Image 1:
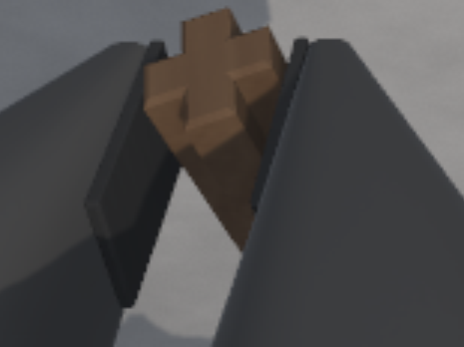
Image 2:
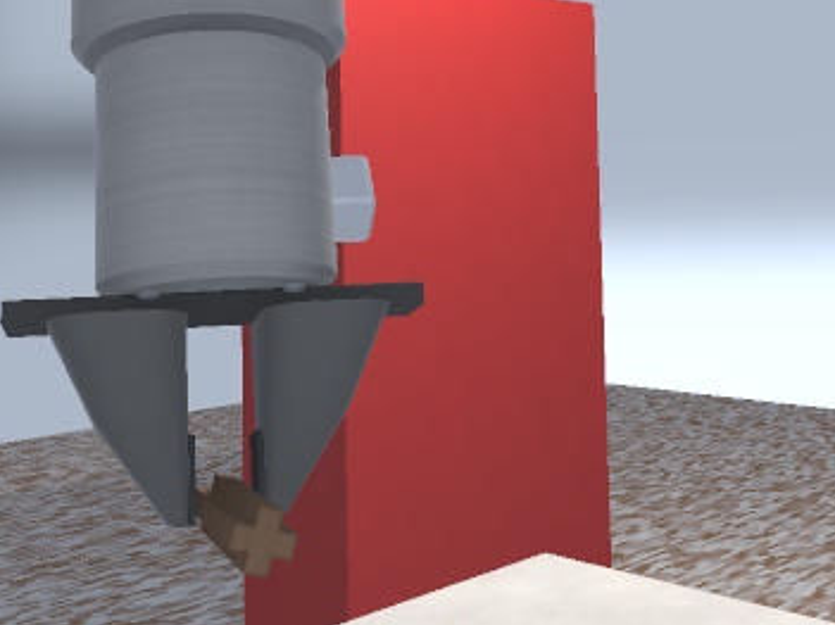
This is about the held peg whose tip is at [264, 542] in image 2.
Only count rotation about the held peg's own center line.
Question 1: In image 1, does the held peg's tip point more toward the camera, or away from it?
away
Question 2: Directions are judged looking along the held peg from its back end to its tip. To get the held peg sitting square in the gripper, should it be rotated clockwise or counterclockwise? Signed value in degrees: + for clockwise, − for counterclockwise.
+16
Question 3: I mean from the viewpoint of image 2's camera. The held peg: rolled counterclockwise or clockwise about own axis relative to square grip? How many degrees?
clockwise, 16°
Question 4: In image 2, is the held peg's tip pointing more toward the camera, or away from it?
toward
